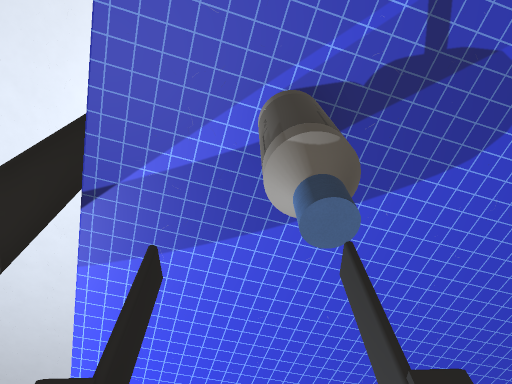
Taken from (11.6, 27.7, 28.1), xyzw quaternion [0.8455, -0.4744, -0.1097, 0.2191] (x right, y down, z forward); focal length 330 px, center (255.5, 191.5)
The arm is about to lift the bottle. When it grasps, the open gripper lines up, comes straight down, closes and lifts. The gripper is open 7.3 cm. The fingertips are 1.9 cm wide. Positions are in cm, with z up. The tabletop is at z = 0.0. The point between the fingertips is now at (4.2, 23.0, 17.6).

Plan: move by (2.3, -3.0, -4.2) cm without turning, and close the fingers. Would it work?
Yes.

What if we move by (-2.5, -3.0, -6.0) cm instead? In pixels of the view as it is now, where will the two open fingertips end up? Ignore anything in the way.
(212, 243) and (330, 241)

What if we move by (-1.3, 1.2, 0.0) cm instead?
(121, 271) and (299, 268)

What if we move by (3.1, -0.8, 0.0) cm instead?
(216, 214) and (410, 211)

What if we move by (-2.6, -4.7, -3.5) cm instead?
(232, 285) and (360, 282)

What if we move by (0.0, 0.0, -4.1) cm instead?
(179, 209) and (321, 207)

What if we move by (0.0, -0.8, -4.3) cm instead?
(194, 213) and (332, 211)
